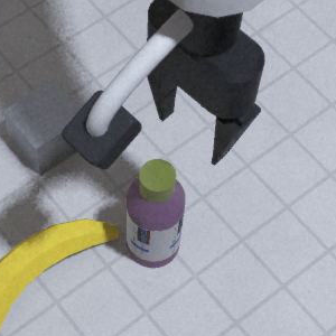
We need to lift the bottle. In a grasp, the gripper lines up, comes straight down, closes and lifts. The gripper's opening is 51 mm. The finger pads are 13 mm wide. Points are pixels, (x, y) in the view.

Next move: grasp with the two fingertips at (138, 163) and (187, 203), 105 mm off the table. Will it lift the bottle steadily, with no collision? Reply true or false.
true
